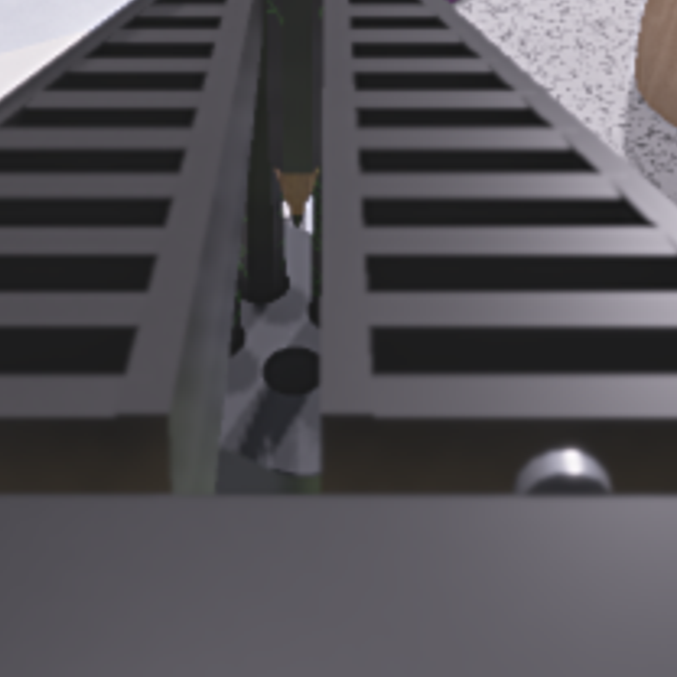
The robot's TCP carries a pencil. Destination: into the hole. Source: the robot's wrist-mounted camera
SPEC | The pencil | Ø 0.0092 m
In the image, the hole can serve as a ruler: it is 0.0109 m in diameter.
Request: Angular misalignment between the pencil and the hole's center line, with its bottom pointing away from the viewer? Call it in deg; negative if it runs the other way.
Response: 0
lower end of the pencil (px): (297, 226)
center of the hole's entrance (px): (294, 370)
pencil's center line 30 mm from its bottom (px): (296, 56)
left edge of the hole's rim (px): (261, 370)
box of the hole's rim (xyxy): [262, 346, 326, 395]
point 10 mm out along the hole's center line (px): (294, 318)
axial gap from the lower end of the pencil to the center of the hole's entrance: 28 mm
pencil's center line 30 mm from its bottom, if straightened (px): (296, 56)
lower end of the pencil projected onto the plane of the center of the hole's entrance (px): (297, 373)
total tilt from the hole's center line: 0 degrees
